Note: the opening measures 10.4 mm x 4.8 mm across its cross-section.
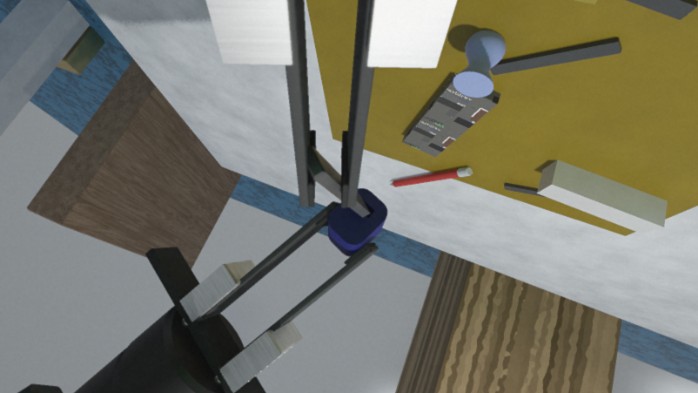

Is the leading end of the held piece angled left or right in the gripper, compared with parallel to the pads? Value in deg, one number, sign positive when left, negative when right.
-15

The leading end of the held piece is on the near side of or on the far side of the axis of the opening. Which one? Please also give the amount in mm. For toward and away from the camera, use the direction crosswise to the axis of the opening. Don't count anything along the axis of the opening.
Near side, 1.4 mm

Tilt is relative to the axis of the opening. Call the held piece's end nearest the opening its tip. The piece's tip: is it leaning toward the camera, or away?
away

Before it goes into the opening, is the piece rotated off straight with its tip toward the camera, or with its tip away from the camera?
It's rotated with its tip away from the camera.

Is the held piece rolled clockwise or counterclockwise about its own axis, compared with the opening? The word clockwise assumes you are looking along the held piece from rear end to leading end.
Clockwise

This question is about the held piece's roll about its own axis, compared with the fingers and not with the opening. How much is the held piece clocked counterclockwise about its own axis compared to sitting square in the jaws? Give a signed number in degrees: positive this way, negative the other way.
28

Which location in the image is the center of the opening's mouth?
[364, 206]

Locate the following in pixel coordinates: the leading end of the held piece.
[361, 206]

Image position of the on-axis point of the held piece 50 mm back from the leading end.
[336, 183]

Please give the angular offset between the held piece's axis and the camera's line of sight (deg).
14°

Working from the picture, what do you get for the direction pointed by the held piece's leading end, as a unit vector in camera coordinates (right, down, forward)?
[0.24, 0.24, 0.94]

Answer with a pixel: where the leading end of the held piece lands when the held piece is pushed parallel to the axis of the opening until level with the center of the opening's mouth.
[361, 208]
